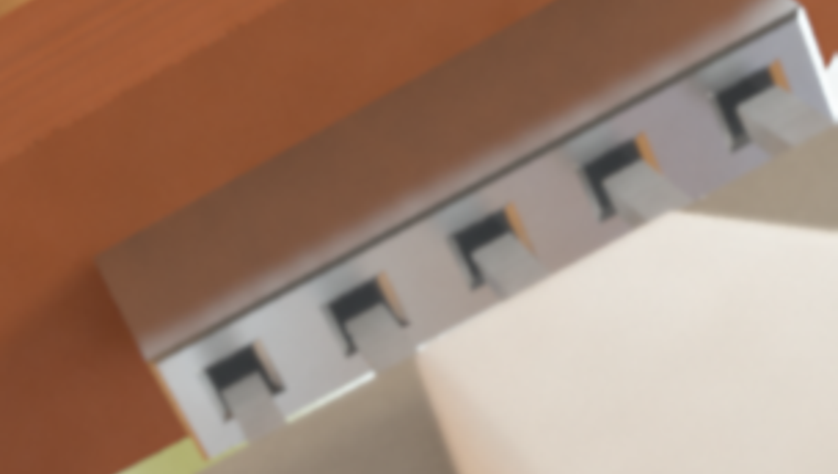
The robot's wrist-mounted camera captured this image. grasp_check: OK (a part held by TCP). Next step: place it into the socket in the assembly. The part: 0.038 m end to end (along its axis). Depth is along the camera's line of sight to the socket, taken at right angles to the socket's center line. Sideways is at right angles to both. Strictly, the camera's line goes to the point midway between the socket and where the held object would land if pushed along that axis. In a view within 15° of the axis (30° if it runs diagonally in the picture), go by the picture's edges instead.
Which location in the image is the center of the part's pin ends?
x=499, y=260
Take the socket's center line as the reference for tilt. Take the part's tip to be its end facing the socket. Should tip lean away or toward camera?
toward
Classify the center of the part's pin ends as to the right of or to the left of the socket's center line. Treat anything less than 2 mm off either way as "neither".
neither
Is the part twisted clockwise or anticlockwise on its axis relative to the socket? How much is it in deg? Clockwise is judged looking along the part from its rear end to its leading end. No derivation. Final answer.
Anticlockwise, 1 deg
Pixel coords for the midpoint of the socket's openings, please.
x=491, y=247
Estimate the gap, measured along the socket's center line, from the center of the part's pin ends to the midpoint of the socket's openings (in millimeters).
1.9 mm
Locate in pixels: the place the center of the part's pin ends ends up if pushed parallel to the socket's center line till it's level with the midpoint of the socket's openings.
x=487, y=245
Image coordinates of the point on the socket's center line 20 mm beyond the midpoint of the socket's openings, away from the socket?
x=637, y=417
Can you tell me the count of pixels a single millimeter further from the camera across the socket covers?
14.4
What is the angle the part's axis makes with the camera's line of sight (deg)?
27 deg
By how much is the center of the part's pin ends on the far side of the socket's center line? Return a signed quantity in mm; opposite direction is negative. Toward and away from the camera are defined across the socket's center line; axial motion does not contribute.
-0.2
